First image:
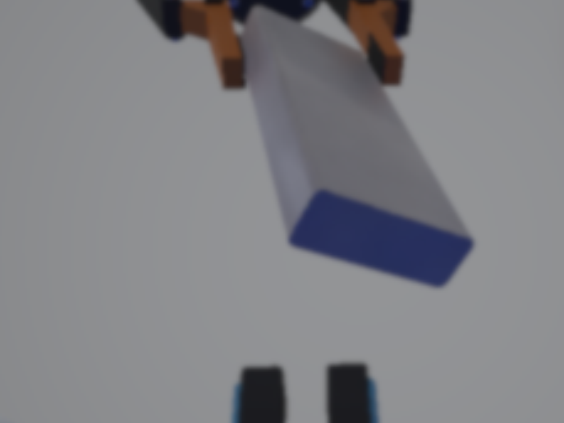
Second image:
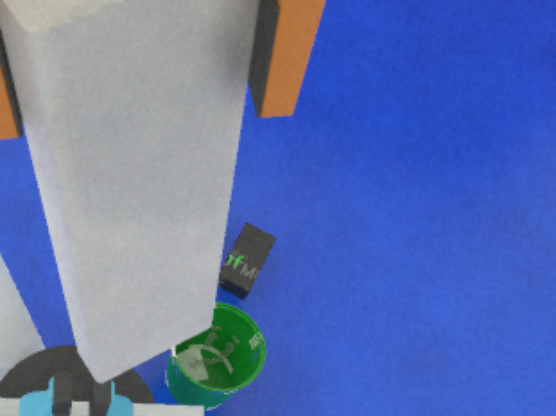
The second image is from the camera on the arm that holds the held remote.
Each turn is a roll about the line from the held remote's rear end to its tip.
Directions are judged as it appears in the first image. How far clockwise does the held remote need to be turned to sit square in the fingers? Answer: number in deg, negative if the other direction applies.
-24

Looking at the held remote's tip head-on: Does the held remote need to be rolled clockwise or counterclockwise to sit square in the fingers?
counterclockwise
